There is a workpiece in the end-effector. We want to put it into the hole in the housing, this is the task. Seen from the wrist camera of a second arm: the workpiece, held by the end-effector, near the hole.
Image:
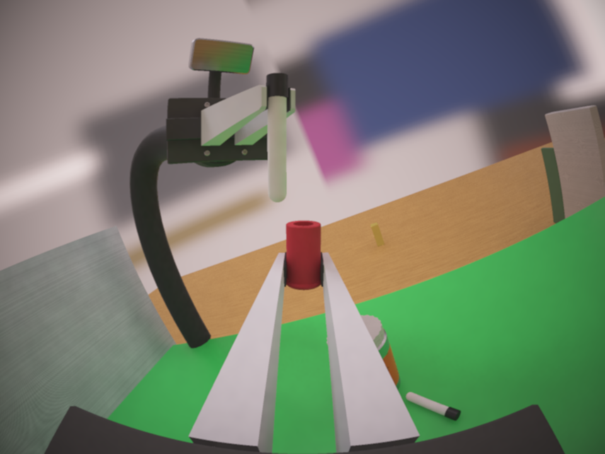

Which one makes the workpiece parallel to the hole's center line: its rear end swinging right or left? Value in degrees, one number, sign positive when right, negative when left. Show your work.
Leading end at (277, 202)
50 mm back along its center line: (277, 104)
If it were straight, that would be at (276, 104)
The difference has a component of 0.4 px right
At about 1.99 px/mm, that's 0.4 / 1.99 = 0.2 mm
Its rear end leans asin(0.2 / 50) = 0° that way
Answer: 0

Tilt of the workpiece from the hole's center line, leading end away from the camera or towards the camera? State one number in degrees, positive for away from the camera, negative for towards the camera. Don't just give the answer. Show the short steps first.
If it were straight, the workpiece would be seen about 82° from end-on
It's seen about 82° from end-on
Its rear end leans 82 - 82 = 0°
Answer: 0

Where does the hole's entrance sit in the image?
(303, 223)

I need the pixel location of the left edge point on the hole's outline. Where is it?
(293, 223)

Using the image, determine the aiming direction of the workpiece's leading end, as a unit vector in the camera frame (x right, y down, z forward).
[0.00, 0.97, 0.22]

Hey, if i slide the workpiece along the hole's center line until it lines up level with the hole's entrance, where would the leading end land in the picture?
(278, 223)

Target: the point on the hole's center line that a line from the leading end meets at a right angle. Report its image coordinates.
(303, 202)
